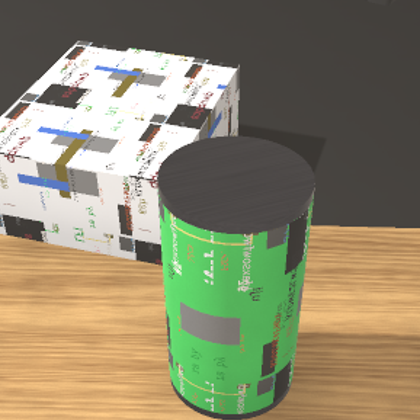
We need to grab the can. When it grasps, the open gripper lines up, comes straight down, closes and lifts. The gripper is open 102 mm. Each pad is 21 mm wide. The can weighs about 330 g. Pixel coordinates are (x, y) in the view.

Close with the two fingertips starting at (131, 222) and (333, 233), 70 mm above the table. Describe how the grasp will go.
A finger catches its edge, and pushes it aside.
